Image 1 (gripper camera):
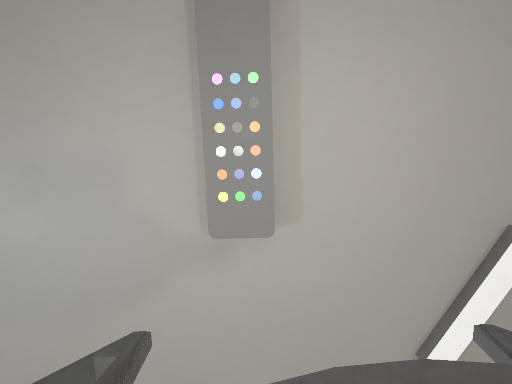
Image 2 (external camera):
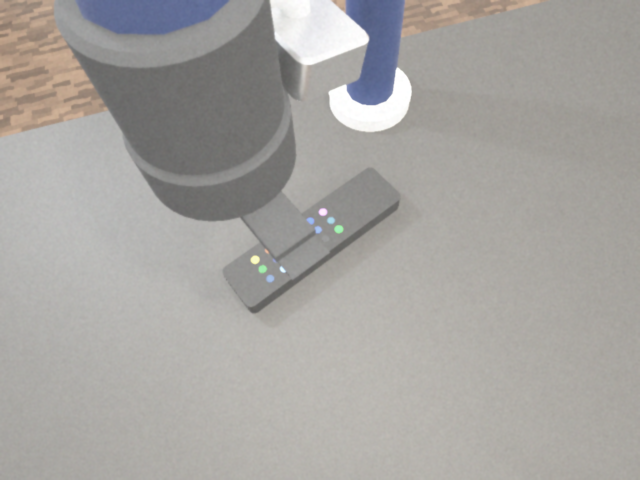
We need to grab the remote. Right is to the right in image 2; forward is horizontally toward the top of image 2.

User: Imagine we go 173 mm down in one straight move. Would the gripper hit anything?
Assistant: Yes
